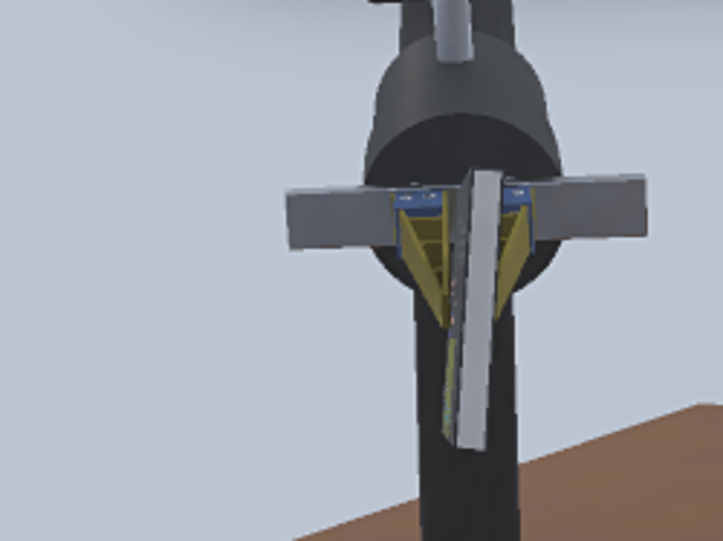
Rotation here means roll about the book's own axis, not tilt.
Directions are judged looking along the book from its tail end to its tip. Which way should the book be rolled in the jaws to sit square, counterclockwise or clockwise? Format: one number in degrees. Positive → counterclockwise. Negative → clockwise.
-7
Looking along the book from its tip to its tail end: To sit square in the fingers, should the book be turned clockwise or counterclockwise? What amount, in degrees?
Counterclockwise, 7 deg
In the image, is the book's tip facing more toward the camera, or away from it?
Toward
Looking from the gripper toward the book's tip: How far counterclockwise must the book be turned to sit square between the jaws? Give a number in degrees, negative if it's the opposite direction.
-7
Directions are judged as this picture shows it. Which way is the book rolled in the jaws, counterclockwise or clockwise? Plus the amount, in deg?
Clockwise, 7 deg
